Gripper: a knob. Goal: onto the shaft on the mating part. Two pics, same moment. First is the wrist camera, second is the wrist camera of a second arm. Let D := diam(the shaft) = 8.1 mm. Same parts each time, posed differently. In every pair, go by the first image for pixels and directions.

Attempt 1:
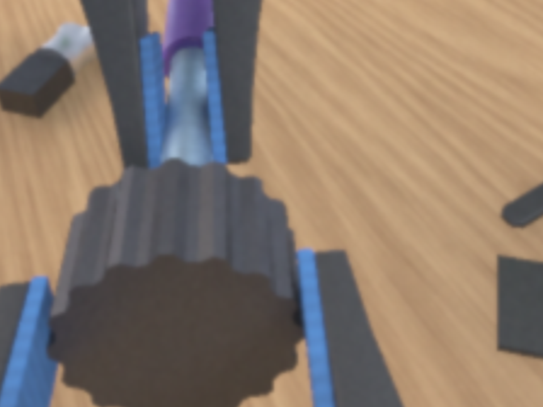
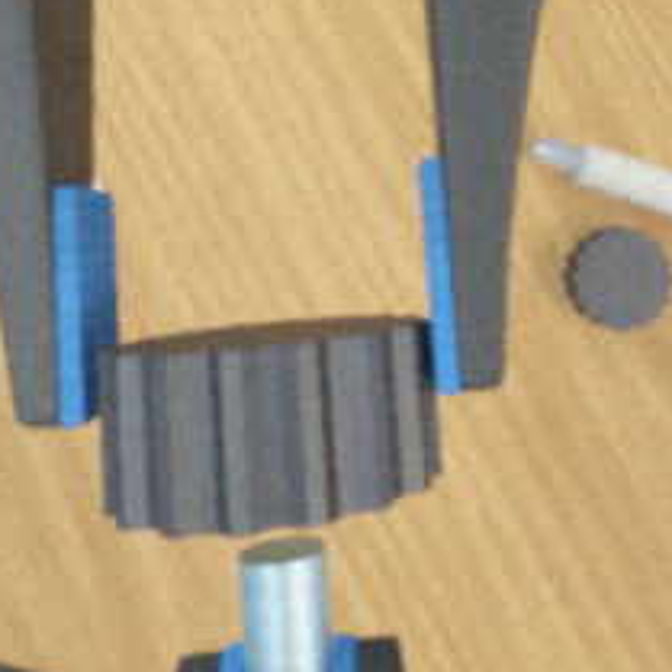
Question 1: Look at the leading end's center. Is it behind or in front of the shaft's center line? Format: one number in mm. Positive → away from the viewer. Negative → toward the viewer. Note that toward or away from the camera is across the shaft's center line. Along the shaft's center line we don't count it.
-0.1
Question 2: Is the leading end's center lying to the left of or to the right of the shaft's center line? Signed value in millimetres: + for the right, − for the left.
0.0
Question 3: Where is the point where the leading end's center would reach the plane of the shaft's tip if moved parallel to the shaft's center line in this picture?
x=184, y=206

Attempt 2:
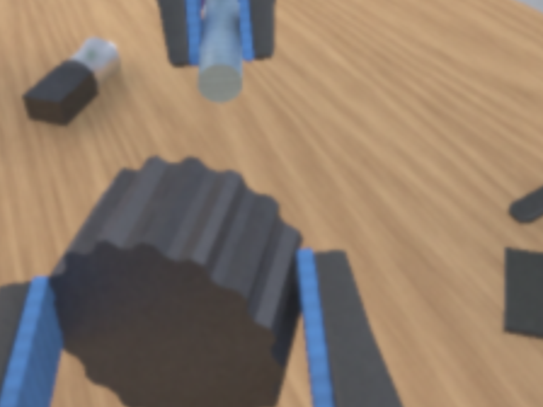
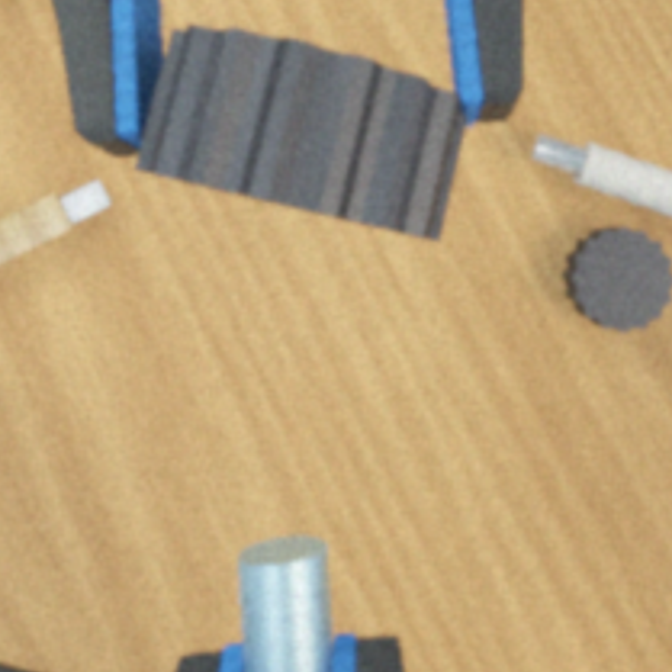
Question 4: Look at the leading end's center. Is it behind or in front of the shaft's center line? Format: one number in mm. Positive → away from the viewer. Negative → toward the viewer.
4.1
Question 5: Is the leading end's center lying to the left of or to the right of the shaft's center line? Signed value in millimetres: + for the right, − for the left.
-1.7
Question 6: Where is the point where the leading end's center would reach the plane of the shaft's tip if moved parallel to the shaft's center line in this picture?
x=209, y=102

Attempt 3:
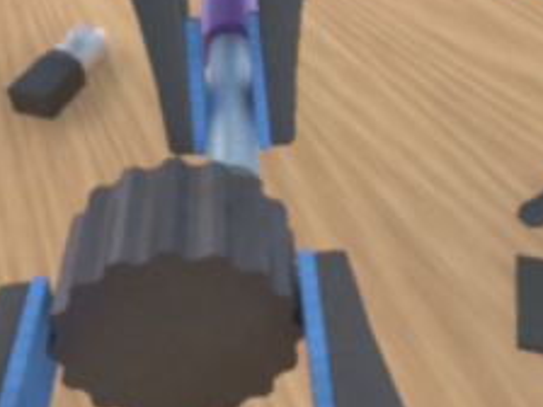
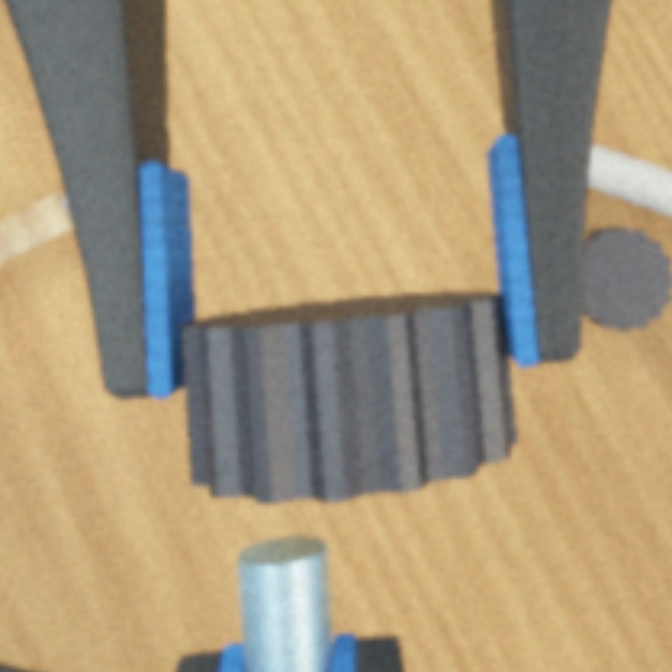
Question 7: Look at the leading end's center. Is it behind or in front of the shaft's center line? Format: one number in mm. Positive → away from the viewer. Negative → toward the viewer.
2.5
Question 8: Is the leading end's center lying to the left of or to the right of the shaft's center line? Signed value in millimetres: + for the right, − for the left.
-7.0
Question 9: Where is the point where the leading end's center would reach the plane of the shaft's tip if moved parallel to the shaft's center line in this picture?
x=184, y=199

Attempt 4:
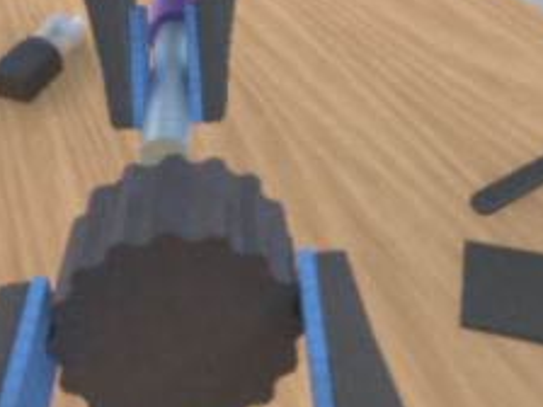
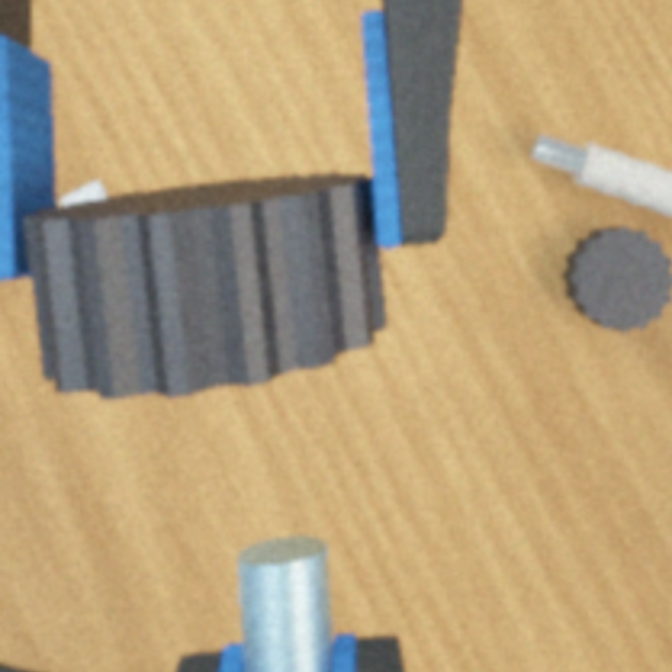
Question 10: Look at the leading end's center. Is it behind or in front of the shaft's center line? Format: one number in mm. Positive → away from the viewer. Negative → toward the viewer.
-2.5
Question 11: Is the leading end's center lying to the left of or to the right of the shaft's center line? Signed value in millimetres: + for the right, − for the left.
3.7
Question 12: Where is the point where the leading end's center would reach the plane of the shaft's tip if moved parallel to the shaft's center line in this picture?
x=187, y=145
